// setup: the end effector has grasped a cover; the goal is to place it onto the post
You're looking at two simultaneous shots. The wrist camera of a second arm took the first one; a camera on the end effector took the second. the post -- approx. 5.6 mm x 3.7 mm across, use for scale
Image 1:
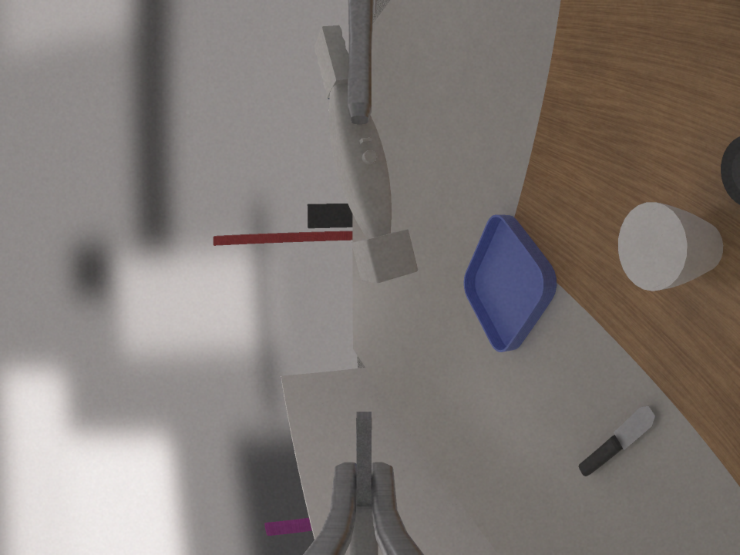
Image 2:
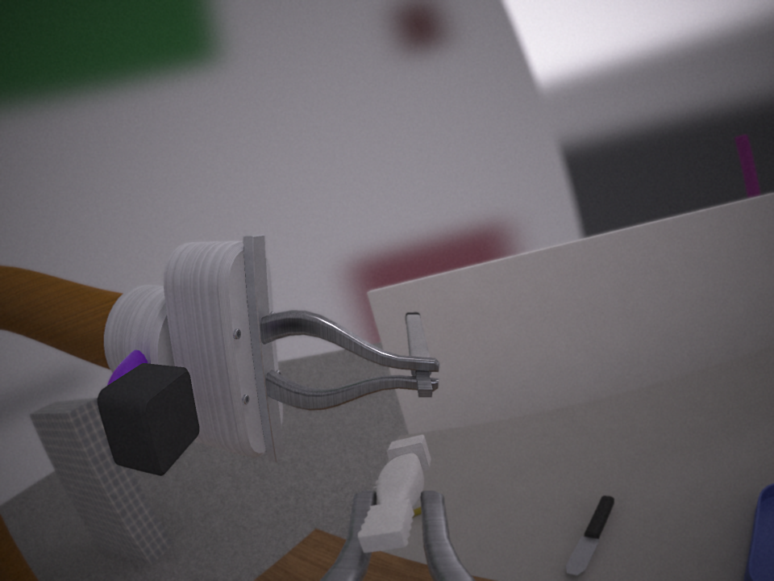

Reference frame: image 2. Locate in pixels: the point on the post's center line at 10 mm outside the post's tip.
(427, 404)

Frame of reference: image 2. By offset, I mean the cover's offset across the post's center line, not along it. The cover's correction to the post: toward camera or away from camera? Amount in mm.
Toward camera, 4.3 mm.

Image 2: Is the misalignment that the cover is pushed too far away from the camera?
Yes

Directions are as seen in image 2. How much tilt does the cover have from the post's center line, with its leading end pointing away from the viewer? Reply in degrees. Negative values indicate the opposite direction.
16

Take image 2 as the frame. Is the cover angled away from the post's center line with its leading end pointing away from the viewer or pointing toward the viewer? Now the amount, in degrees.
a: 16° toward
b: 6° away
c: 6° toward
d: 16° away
d

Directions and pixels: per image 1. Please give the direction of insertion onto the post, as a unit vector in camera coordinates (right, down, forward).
[-0.01, 1.00, -0.03]

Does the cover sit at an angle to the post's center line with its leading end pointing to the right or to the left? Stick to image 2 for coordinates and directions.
right

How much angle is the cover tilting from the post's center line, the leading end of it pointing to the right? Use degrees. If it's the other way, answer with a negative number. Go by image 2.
6

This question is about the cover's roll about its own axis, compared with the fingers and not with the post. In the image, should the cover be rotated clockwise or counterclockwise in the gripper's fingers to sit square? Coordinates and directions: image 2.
clockwise

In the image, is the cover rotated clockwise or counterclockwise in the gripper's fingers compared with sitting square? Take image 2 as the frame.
counterclockwise

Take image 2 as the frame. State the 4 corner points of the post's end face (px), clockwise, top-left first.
(418, 389), (432, 389), (432, 397), (418, 397)

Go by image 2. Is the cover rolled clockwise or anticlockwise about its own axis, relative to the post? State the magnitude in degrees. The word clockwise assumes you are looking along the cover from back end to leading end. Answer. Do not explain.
anticlockwise, 17°

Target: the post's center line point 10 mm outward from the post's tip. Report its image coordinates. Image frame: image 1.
(364, 375)

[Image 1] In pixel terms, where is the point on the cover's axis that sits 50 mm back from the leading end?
(333, 62)

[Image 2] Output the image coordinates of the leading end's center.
(411, 450)

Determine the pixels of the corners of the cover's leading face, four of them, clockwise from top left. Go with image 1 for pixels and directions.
(360, 281), (398, 270), (419, 271), (377, 283)

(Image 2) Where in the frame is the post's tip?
(425, 393)

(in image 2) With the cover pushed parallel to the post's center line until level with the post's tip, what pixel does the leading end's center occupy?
(407, 404)

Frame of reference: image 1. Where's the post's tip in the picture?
(364, 415)

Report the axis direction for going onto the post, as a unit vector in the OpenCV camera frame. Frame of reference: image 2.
[0.02, -0.20, 0.98]

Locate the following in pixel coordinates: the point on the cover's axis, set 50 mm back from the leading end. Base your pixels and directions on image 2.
(387, 524)

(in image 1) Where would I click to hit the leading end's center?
(388, 276)

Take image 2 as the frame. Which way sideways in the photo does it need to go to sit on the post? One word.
right

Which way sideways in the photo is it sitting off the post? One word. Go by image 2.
left

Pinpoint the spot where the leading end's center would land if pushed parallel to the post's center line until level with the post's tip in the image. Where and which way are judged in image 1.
(387, 425)
